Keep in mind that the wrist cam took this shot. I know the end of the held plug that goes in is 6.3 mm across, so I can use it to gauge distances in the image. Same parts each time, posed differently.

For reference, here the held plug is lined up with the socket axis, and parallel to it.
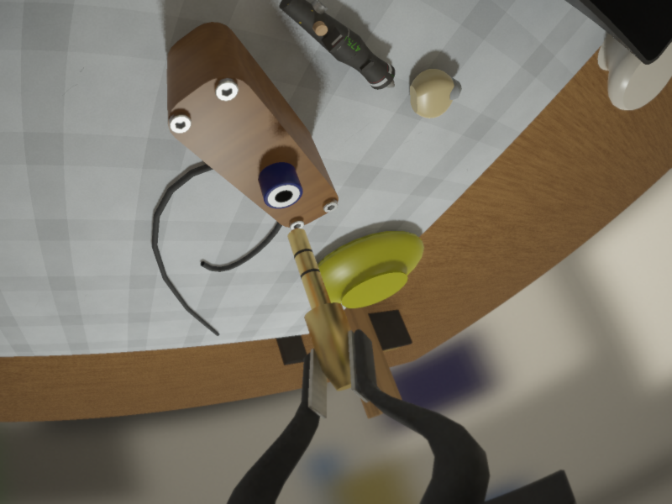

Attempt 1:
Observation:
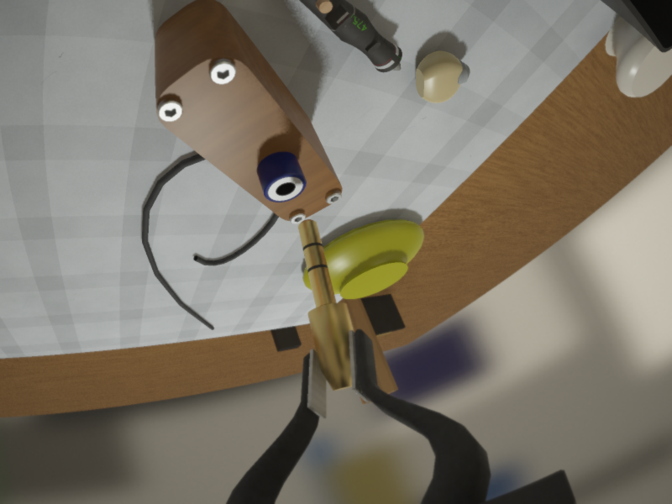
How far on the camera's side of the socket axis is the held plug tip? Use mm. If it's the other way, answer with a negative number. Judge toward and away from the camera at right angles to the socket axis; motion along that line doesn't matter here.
-7
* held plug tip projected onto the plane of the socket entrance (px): (296, 197)
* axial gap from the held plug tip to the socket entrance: 11 mm

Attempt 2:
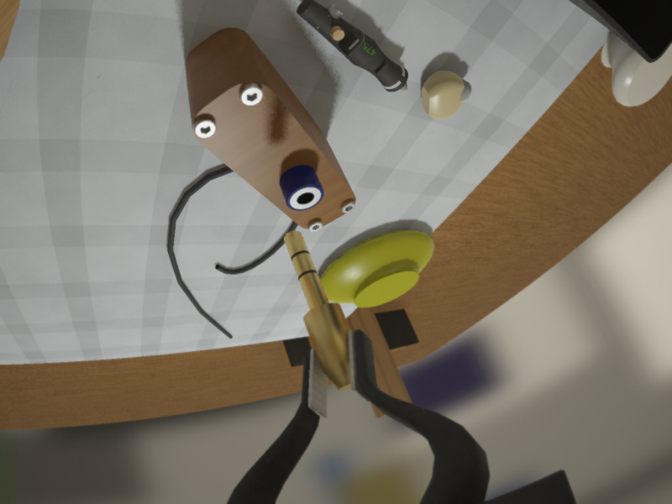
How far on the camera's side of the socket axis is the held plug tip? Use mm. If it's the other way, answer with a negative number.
3
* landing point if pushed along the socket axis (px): (280, 201)
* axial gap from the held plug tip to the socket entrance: 15 mm

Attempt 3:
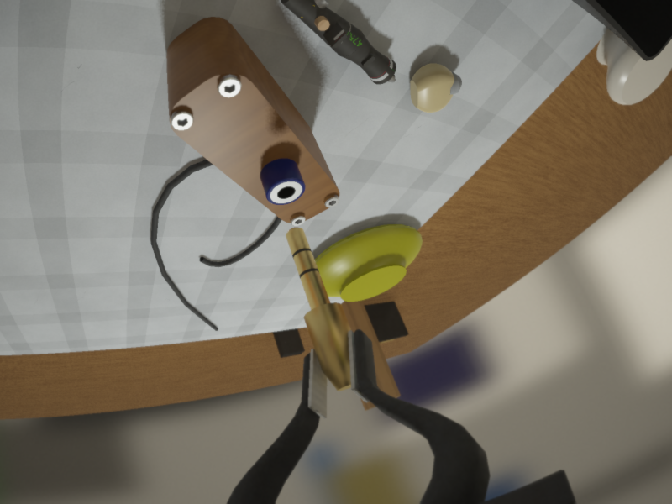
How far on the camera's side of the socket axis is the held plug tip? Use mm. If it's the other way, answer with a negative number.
0
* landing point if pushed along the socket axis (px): (281, 194)
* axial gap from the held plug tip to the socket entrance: 16 mm

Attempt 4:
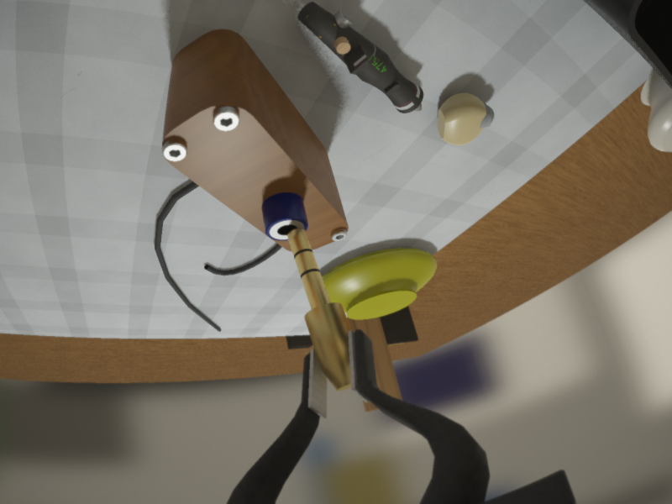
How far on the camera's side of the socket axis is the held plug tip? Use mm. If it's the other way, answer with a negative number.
-2
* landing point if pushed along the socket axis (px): (295, 231)
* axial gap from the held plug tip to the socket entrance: 0 mm

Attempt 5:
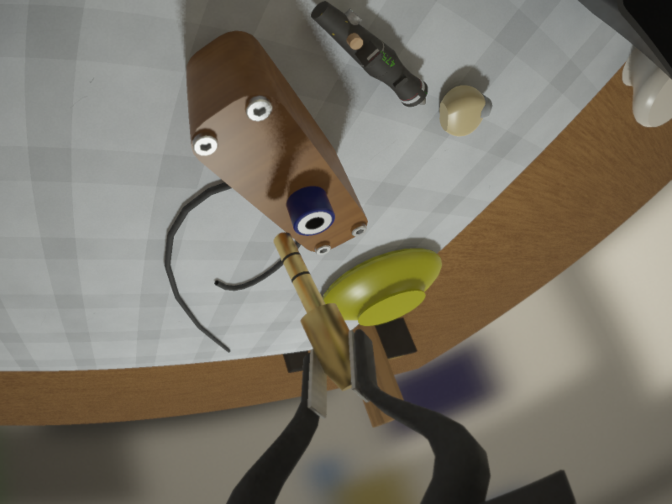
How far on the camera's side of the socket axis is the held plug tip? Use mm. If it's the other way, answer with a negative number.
0
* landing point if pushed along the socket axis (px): (280, 235)
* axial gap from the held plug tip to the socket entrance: 0 mm

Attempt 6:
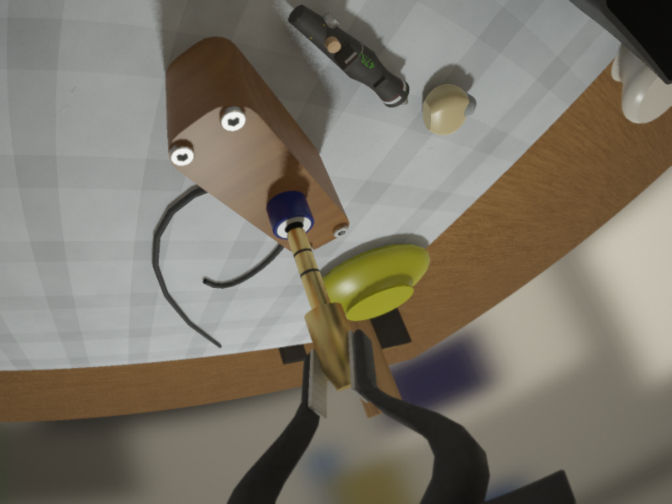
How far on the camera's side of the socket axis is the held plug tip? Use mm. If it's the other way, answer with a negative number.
0
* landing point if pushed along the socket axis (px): (293, 227)
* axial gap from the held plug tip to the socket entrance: 2 mm

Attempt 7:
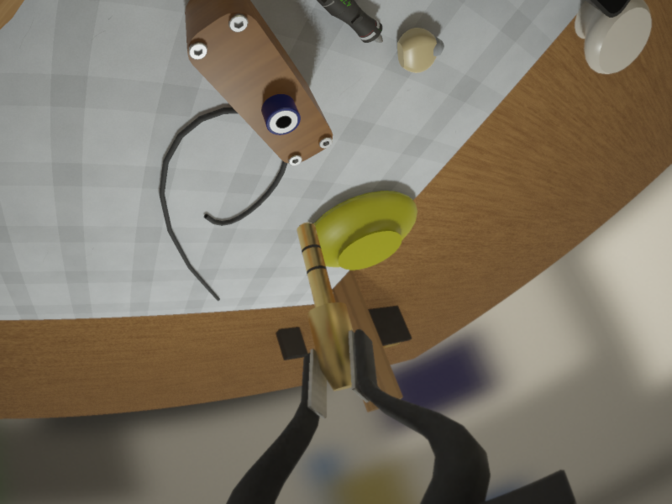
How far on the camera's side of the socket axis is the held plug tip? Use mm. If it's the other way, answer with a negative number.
-1
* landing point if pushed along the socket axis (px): (271, 129)
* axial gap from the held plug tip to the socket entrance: 51 mm
